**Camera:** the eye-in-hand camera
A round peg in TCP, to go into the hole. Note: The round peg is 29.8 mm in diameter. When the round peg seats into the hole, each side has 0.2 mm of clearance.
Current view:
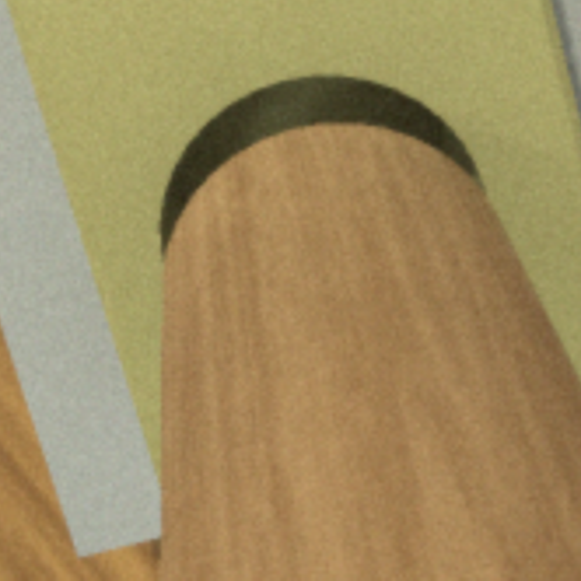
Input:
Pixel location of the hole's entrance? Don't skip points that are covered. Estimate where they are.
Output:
(324, 231)

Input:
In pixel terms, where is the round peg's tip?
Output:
(334, 275)

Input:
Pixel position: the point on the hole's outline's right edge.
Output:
(486, 197)

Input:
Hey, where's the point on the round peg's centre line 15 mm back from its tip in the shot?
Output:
(361, 390)

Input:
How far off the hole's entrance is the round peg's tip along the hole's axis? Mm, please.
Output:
7 mm

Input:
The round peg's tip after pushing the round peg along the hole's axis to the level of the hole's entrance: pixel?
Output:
(324, 231)

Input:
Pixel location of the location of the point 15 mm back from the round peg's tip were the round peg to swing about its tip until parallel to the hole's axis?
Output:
(361, 391)

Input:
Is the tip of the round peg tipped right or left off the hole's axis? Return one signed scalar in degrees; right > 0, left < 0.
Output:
0
